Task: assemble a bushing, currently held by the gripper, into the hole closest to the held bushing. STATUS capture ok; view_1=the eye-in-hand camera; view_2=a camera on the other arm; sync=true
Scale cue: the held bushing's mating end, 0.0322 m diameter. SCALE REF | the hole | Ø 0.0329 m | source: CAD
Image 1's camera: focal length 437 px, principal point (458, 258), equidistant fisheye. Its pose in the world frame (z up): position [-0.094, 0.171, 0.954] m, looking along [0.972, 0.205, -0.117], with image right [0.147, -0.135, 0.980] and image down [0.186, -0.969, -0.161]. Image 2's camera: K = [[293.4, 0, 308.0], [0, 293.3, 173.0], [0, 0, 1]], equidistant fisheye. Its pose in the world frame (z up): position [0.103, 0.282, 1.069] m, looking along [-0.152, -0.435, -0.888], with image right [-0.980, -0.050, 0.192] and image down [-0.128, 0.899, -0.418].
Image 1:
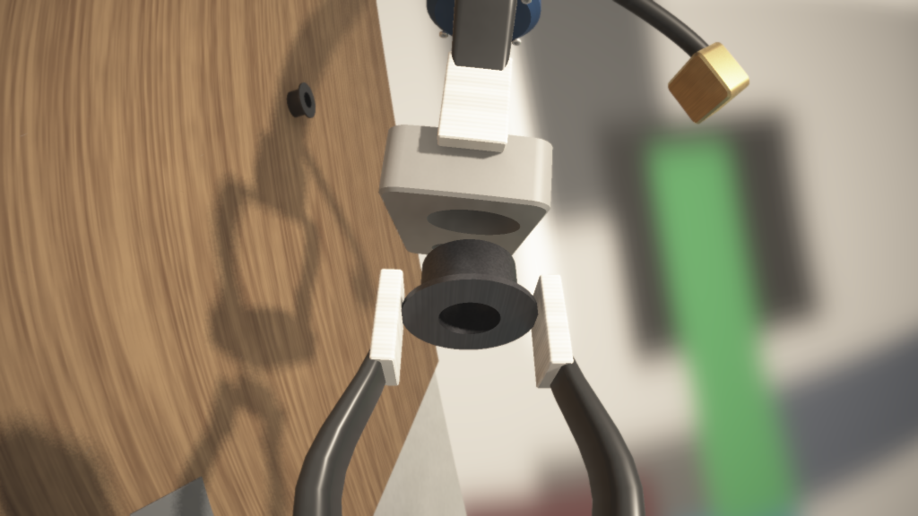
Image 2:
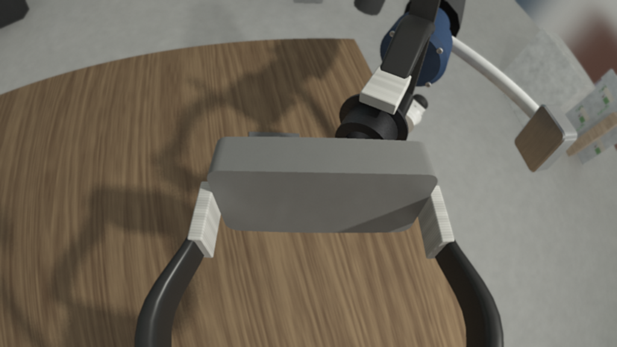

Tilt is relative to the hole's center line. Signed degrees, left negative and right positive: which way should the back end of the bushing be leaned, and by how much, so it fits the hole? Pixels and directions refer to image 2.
-29°
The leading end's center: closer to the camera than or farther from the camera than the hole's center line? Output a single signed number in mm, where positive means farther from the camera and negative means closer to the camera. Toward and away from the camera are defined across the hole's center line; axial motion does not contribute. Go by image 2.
0.0
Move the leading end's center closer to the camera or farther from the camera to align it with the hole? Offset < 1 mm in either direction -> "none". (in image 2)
none
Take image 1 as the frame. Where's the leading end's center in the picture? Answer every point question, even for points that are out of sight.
(468, 270)
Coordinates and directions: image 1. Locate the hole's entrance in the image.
(473, 223)
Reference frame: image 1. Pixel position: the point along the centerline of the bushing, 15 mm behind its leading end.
(469, 307)
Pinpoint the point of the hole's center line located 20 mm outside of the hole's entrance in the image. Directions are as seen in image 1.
(468, 280)
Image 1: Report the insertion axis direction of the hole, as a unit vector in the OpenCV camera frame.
[0.10, -0.98, 0.17]
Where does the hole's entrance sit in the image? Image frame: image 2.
(364, 168)
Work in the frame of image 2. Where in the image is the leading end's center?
(361, 145)
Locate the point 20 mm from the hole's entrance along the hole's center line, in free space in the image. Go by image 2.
(360, 141)
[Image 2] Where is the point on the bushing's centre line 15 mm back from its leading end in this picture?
(370, 128)
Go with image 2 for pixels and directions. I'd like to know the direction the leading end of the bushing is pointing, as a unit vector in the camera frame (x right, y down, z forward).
[-0.49, 0.71, -0.50]
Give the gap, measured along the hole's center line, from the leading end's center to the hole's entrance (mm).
16.5 mm
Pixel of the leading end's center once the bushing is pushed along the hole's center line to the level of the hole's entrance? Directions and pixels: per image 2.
(364, 168)
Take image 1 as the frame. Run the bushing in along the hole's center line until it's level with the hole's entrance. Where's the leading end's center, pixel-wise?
(473, 223)
